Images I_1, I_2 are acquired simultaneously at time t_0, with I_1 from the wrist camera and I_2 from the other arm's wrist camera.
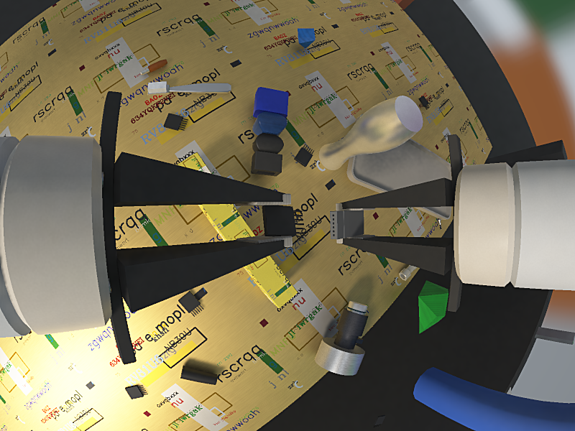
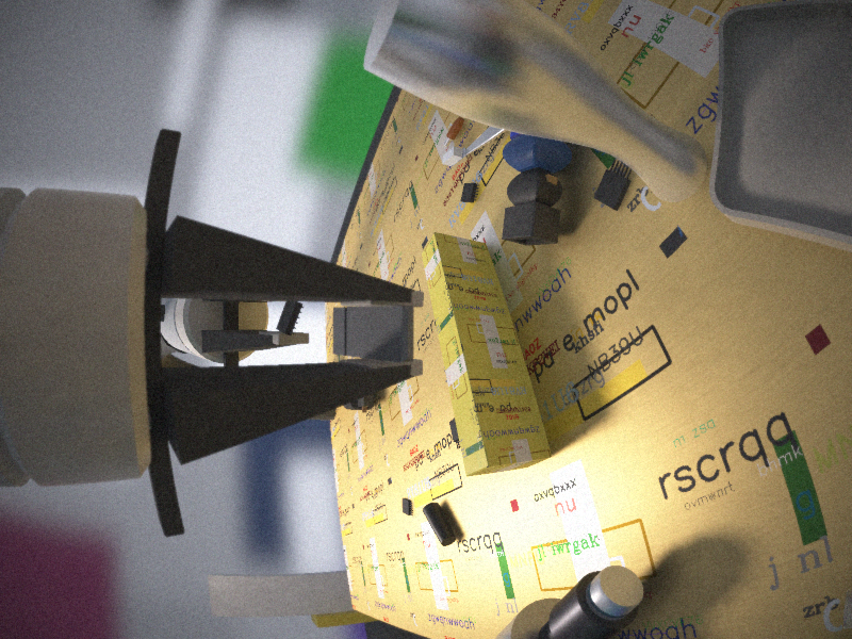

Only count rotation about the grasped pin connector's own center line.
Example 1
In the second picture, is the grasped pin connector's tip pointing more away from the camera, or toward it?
Toward
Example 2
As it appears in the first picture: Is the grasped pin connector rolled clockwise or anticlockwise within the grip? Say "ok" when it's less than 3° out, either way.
Anticlockwise
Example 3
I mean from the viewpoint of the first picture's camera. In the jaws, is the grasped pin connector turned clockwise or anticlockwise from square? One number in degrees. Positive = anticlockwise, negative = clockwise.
+19
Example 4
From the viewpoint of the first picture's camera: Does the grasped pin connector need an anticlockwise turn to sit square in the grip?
No
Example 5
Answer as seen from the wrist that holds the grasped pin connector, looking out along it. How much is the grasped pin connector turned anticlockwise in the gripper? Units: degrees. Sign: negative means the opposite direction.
+19
